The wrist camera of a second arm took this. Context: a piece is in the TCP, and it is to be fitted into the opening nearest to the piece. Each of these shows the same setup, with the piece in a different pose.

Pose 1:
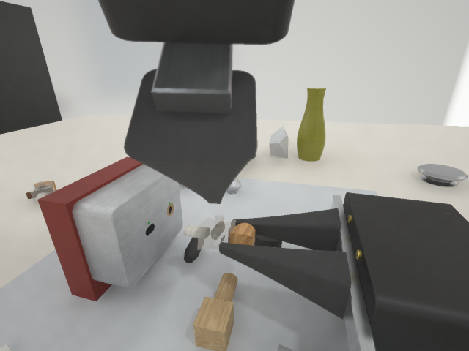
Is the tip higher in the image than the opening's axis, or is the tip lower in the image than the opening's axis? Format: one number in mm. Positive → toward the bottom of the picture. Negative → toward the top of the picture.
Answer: -3.7

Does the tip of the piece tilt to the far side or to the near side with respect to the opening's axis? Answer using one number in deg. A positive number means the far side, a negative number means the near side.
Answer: -2.0
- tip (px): (185,230)

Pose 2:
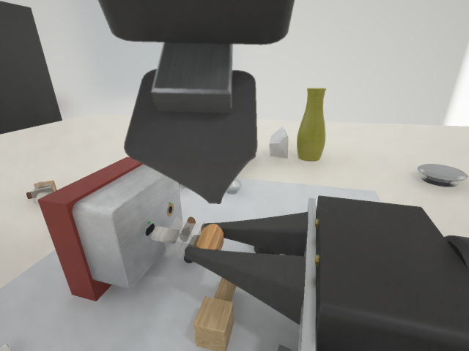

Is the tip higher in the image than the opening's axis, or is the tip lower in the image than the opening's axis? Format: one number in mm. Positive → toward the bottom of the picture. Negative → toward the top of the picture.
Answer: 1.6

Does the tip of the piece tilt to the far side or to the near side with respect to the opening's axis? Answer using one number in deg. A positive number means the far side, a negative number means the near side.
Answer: -4.1
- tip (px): (155,232)

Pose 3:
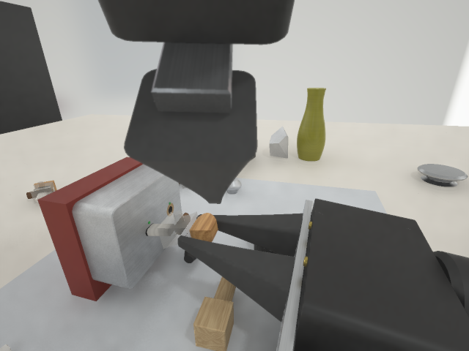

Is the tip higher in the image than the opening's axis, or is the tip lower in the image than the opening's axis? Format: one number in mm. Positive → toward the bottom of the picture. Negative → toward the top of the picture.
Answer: 0.0
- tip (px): (151,229)

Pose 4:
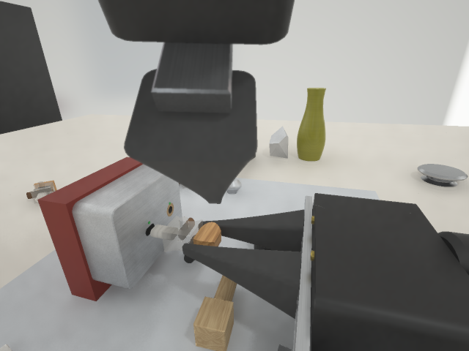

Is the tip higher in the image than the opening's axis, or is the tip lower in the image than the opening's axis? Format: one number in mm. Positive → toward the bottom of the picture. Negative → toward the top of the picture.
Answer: 0.0

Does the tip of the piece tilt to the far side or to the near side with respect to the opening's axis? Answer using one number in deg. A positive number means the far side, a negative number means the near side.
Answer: -0.2
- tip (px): (154,230)

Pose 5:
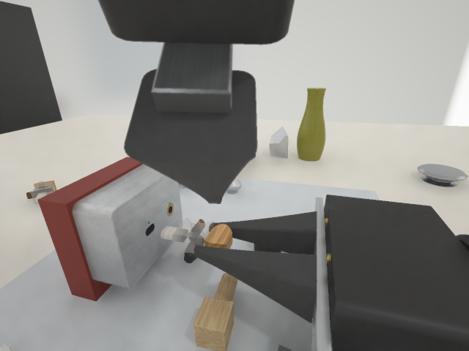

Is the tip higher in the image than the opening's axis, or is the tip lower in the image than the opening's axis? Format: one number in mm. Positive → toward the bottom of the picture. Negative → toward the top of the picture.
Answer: 0.0

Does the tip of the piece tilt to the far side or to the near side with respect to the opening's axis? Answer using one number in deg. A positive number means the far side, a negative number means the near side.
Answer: 0.0
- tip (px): (164,232)

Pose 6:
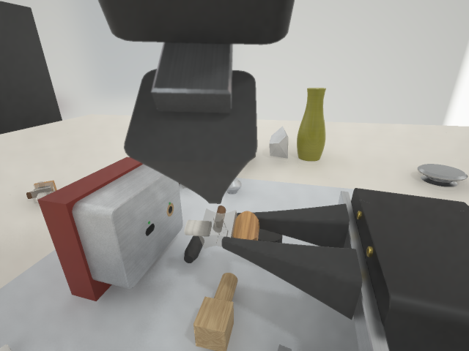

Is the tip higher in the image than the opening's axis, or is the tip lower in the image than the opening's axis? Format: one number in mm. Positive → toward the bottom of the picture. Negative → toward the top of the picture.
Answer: -5.6

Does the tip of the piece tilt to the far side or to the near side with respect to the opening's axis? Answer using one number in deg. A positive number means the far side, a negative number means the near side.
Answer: -2.3
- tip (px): (186,227)

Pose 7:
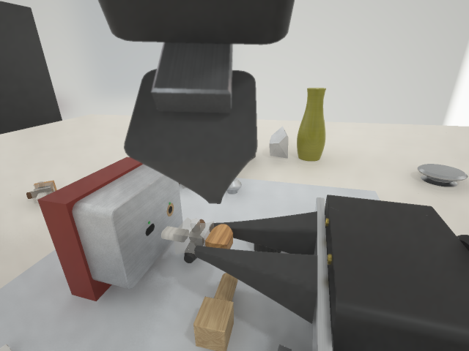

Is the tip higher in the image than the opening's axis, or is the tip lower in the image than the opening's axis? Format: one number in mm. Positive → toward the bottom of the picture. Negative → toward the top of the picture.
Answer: 0.0

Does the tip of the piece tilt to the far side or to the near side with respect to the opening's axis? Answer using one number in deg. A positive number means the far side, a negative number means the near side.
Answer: 0.0
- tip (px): (165,232)

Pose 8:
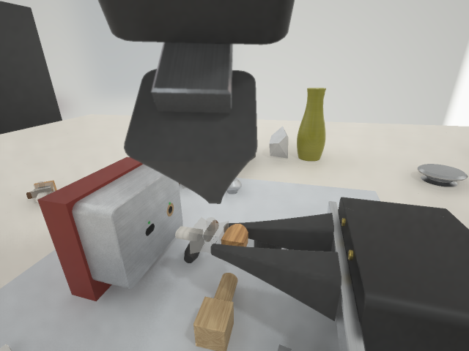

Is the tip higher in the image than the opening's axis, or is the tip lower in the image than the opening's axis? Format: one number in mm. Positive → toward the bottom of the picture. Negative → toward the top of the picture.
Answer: -1.7

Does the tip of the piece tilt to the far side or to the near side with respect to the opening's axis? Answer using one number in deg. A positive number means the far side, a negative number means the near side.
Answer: -0.7
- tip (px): (178,232)
